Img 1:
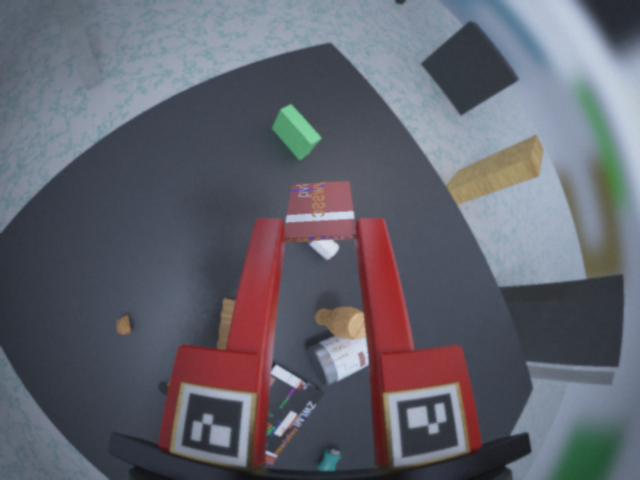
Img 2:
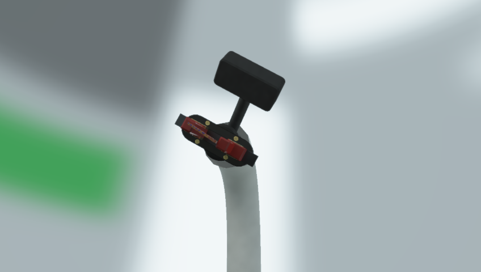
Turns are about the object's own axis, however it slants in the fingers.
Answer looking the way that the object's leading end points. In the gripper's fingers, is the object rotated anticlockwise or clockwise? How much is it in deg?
5° anticlockwise
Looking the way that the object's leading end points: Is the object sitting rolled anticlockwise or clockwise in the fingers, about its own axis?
Anticlockwise
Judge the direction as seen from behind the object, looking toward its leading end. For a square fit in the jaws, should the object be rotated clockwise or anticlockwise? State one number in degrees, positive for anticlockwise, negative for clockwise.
-5
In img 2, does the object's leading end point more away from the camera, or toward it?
Toward
